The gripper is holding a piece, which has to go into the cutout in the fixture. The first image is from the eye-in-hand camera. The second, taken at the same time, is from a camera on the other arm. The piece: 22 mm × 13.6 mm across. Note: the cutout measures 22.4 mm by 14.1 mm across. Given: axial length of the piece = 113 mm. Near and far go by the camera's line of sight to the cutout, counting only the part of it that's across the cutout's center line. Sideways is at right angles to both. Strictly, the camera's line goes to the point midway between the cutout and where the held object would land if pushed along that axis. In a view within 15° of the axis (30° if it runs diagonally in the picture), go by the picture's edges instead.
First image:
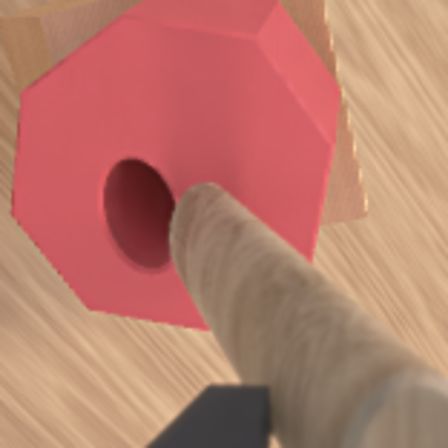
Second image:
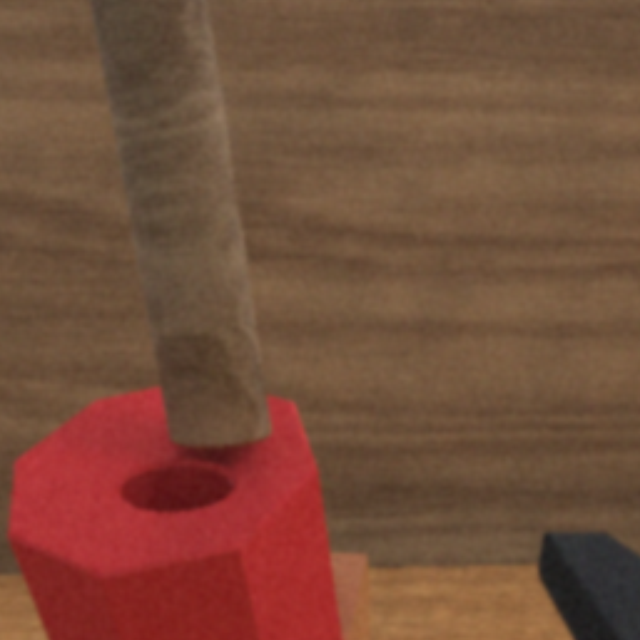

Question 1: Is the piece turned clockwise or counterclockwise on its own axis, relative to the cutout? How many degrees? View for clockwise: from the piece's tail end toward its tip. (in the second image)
Clockwise, 11.5°
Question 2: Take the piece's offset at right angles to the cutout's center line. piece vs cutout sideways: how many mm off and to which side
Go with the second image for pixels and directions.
10.5 mm, right
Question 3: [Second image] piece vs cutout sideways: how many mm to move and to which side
10.5 mm, left
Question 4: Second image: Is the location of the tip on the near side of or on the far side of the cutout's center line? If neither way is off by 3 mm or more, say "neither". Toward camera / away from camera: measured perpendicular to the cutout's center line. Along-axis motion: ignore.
Far side
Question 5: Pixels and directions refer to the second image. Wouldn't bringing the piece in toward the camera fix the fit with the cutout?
Yes
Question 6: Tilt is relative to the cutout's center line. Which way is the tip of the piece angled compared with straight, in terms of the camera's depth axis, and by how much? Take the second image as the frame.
Toward the camera, 18.8°
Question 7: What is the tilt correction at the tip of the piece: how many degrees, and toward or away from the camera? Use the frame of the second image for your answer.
18.8° away from the camera
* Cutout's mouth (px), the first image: [140, 215]
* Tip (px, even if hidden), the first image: [205, 239]
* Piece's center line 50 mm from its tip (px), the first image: [261, 307]
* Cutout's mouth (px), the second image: [174, 484]
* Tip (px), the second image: [220, 439]
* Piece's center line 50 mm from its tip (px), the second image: [176, 177]
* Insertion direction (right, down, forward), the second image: [0.17, 0.80, 0.57]
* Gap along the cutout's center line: 2.3 mm
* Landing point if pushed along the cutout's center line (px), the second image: [222, 449]
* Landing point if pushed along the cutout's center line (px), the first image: [207, 235]
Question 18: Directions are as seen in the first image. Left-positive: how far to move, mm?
12.9 mm
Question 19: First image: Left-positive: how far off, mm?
-12.9 mm
